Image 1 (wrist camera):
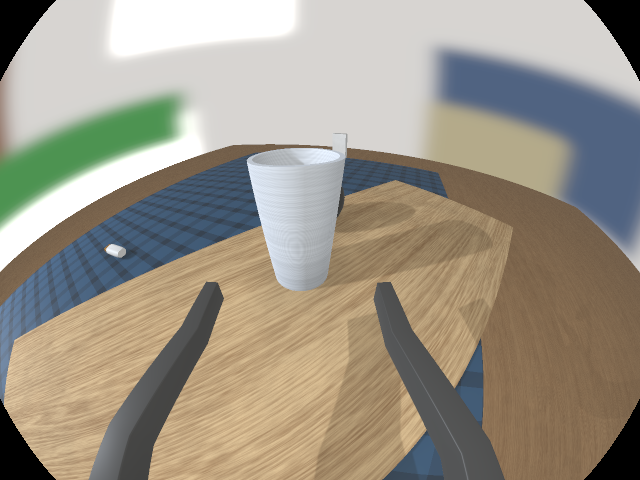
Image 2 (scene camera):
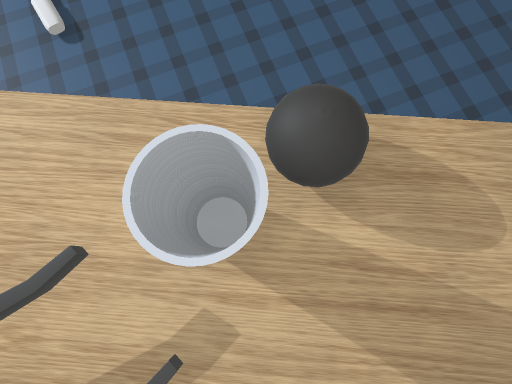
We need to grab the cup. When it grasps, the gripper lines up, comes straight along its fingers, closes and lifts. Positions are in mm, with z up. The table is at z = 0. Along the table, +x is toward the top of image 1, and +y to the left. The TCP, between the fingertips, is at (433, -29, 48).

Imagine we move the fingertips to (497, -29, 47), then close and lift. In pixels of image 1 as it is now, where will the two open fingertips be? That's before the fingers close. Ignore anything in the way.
(250, 229) and (357, 228)

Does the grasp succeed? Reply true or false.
true
